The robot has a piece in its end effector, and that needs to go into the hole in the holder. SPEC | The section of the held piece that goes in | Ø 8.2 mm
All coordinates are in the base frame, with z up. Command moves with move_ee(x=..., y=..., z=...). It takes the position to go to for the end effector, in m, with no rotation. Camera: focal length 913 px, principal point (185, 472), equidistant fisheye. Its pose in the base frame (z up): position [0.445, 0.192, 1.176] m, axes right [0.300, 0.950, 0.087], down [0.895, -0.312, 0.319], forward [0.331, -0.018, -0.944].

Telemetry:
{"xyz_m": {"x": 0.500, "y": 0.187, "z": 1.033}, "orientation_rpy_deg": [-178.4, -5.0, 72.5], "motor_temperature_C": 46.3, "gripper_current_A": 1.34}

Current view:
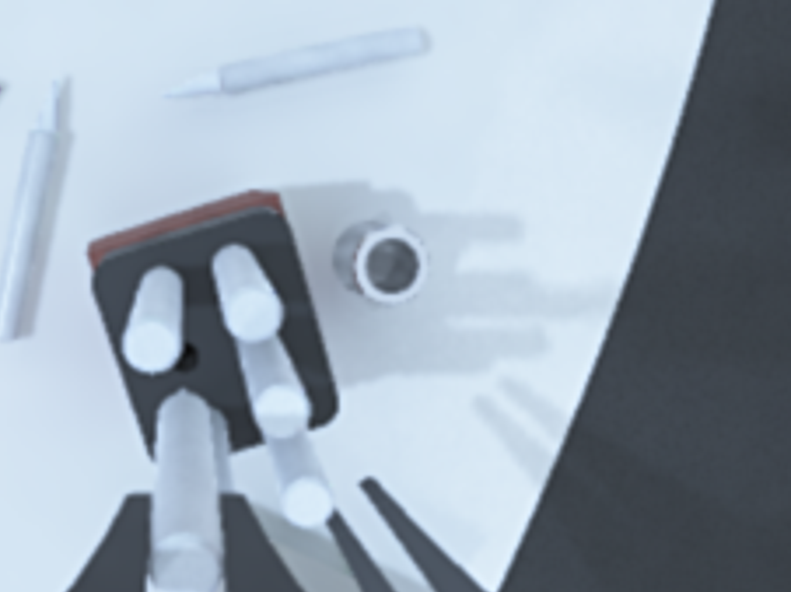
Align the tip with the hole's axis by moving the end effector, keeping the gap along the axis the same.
move_ee(x=0.500, y=0.187, z=1.033)
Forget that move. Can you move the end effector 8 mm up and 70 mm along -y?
move_ee(x=0.500, y=0.117, z=1.041)
